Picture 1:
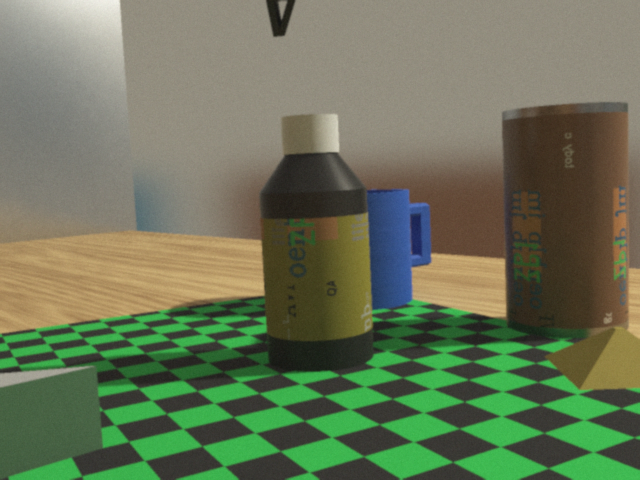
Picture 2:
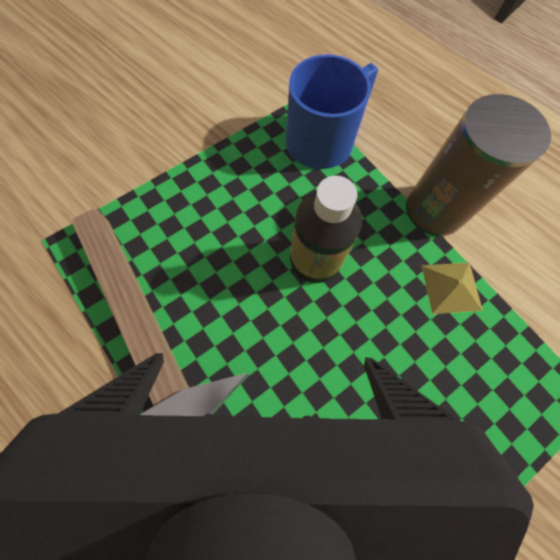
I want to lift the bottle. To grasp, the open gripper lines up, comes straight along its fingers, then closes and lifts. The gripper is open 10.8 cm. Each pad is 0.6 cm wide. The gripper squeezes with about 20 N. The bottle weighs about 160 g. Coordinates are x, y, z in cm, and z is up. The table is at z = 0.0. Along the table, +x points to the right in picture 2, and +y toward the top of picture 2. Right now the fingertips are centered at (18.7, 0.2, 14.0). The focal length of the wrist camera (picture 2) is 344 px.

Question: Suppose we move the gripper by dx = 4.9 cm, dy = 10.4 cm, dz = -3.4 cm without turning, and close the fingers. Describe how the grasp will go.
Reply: A finger catches its edge, and pushes it aside.

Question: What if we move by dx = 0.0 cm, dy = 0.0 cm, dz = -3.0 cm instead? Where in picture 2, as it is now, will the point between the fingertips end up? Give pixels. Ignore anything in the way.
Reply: (265, 364)

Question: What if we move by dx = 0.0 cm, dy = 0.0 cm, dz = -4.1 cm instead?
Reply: (265, 366)
